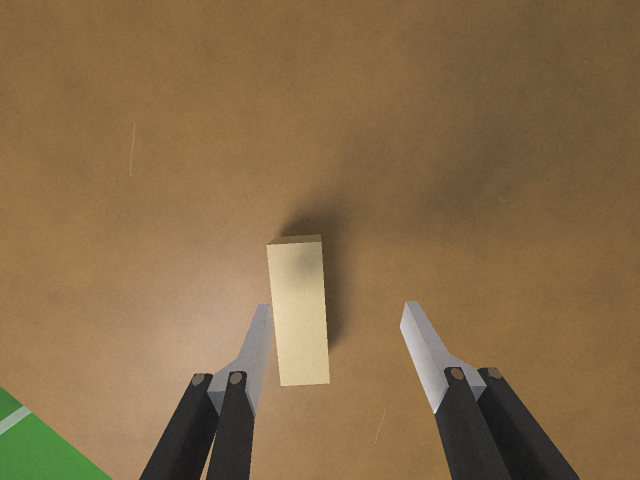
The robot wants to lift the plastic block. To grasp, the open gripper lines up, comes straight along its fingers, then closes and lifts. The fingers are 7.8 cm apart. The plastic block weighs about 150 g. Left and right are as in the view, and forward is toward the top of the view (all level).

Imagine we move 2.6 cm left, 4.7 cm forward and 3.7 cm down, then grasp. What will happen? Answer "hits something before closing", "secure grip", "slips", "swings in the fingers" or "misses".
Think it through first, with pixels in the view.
Open fingertips: [244, 231] and [352, 229]
Their height above the table: 3.2 cm
Way in: clear.
The fingers overlap it by 0.9 cm from their tips.
Width at the pads: 3.8 cm
Once gripped, the pads press on it head-on.
Weight: about 150 g
Center of mass: [301, 306]
The pads can hold that.
Answer: secure grip

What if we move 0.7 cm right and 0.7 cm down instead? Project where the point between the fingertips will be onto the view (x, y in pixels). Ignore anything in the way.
[346, 310]

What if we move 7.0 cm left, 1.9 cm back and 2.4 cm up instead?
[202, 375]

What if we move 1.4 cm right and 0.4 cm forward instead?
[360, 309]

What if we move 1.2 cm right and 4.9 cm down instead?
[347, 285]

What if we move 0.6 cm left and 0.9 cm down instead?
[326, 309]

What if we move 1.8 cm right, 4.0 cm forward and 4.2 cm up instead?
[394, 273]

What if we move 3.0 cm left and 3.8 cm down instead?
[293, 290]

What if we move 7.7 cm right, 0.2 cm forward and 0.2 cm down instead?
[463, 311]
